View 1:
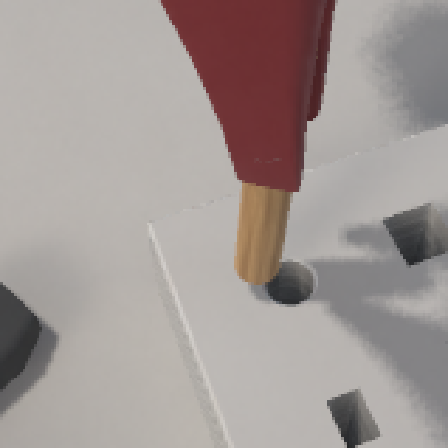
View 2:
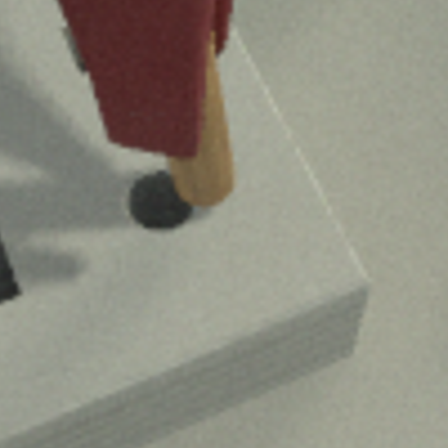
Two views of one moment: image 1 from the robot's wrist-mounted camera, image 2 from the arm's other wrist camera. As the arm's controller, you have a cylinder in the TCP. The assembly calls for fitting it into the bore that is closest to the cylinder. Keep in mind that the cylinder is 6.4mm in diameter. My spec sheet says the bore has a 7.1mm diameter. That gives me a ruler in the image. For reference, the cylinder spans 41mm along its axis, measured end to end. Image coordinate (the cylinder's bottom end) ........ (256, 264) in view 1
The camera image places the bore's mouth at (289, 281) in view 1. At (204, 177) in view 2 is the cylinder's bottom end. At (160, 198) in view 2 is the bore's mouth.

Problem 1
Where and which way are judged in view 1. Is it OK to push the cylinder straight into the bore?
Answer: Not yet. Swing the cylinder's tail end 4° to the left and 6° nearer to the camera, pivoting on its tip. Move the cylinder 4.8 mm to the right. Then push it straight in.
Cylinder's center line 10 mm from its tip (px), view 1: (262, 220)
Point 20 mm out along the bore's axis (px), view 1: (296, 206)
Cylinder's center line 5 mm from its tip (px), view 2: (200, 159)
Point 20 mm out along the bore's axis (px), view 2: (150, 104)
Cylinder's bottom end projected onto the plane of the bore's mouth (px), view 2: (205, 197)
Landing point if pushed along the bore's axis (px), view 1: (256, 280)
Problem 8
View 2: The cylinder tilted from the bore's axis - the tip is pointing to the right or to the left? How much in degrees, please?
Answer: 4° right
